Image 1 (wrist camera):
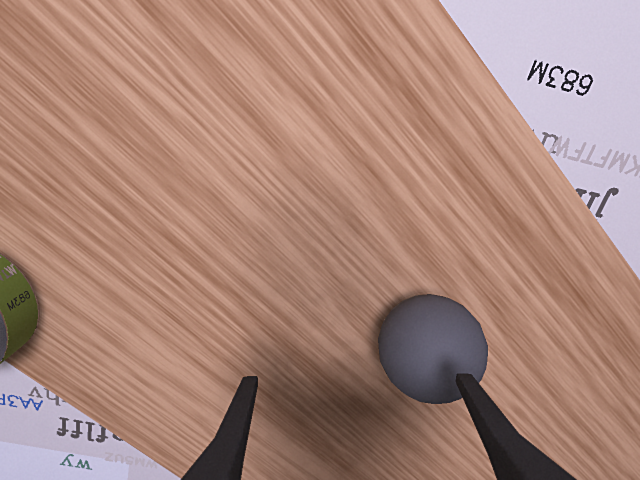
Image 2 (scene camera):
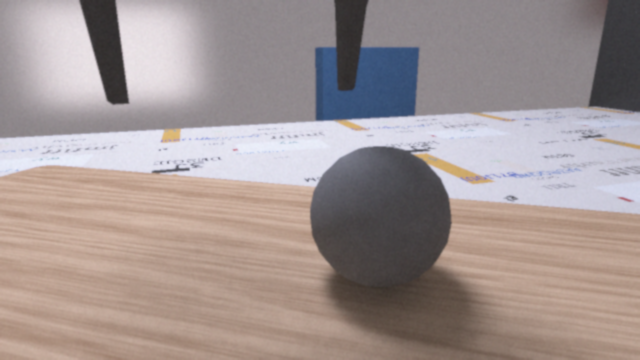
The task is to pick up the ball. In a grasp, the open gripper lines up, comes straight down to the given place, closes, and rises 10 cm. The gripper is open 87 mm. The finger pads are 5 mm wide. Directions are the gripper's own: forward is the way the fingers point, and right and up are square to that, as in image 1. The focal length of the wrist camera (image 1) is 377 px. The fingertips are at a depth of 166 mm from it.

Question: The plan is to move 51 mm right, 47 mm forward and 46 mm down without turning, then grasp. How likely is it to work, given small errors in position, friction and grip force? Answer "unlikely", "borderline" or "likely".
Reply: unlikely

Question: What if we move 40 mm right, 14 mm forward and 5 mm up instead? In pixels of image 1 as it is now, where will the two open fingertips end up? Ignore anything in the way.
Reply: [346, 349] and [531, 347]

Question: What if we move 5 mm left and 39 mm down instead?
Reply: [253, 446] and [436, 444]

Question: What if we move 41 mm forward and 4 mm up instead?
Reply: [268, 321] and [430, 319]

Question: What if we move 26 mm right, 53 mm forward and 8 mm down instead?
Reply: [317, 326] and [467, 324]

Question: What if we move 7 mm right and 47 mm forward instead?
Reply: [283, 321] and [439, 319]

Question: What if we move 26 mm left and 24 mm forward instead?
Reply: [213, 347] and [387, 345]

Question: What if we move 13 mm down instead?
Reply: [259, 403] and [452, 400]

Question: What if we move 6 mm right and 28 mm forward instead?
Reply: [277, 341] and [448, 339]
